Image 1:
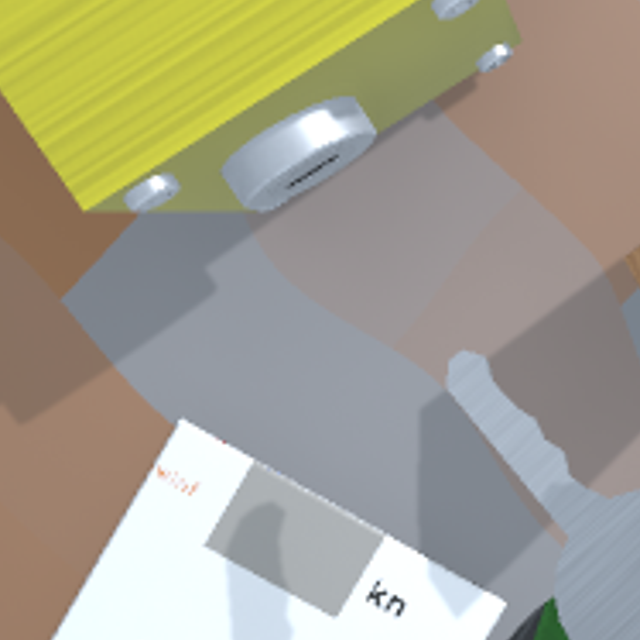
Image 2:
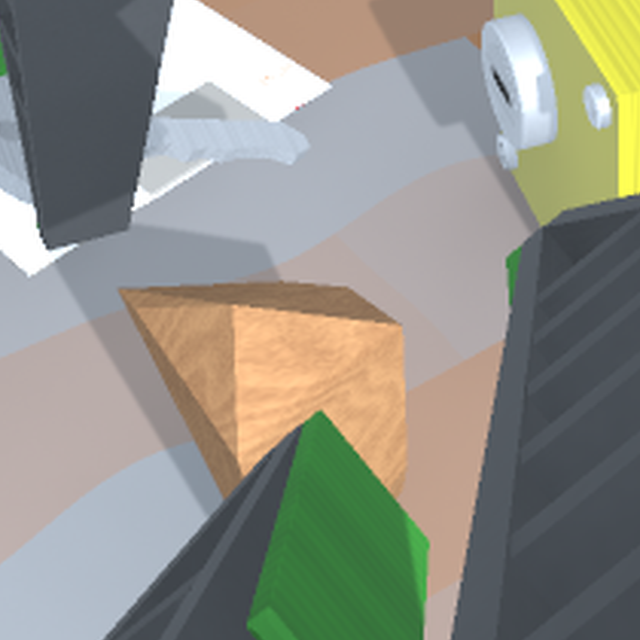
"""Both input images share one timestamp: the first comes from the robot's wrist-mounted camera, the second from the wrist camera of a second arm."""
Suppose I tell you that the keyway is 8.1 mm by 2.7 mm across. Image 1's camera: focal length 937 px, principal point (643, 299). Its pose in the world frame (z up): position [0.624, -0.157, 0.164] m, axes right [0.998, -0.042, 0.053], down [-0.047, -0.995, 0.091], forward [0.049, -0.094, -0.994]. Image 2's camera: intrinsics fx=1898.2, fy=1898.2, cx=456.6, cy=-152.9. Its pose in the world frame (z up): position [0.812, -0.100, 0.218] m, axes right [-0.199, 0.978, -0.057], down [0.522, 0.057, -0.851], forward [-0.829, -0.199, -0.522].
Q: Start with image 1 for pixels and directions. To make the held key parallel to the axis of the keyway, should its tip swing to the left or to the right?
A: Right

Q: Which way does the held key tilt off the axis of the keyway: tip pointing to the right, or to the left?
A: Left

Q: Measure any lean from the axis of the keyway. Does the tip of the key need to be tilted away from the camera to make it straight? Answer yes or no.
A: no

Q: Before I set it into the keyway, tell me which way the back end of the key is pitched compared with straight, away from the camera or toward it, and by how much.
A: Toward the camera by 30°

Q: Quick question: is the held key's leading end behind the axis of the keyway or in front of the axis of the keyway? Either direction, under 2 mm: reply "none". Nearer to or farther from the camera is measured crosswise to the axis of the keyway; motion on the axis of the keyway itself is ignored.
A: none

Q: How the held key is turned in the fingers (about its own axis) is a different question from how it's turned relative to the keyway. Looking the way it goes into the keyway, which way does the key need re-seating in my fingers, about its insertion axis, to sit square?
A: Counterclockwise

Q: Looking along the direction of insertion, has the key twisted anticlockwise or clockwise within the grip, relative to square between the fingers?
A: clockwise
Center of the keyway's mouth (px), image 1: (313, 171)
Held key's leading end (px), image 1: (457, 357)
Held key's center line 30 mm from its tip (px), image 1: (593, 518)
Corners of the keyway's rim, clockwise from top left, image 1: (284, 186), (335, 154), (340, 156), (291, 187)
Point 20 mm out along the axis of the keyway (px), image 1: (394, 294)
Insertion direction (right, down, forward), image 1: [-0.53, -0.84, -0.11]
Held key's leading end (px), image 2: (304, 146)
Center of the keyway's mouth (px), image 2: (501, 86)
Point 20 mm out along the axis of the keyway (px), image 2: (377, 117)
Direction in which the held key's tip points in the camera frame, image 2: [0.78, 0.11, 0.61]
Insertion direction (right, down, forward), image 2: [0.95, -0.21, 0.24]
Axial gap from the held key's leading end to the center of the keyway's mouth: 0.0321 m
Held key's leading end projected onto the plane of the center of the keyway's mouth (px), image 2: (507, 94)
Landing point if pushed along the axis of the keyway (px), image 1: (328, 160)
